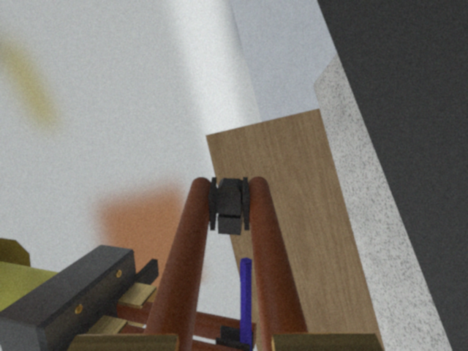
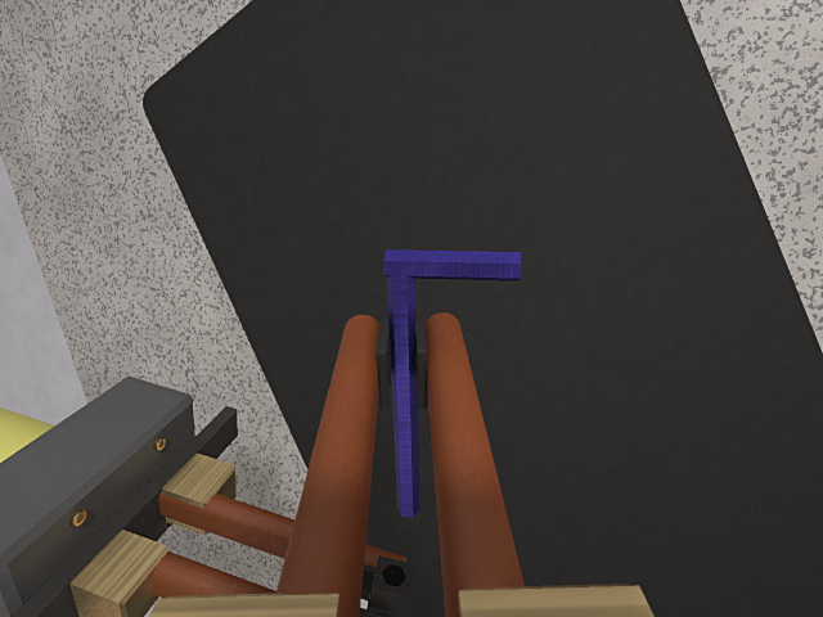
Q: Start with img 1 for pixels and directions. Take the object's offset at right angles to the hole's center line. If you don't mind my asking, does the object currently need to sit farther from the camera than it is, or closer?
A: farther
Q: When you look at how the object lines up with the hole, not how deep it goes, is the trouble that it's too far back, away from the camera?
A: No
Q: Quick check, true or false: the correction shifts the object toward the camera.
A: False
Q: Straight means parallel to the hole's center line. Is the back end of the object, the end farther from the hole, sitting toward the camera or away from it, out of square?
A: Toward the camera
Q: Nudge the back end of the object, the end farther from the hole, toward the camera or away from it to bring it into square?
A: Away from it
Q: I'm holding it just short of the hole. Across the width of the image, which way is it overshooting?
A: To the right.
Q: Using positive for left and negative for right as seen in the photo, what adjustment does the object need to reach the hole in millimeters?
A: +7.3 mm
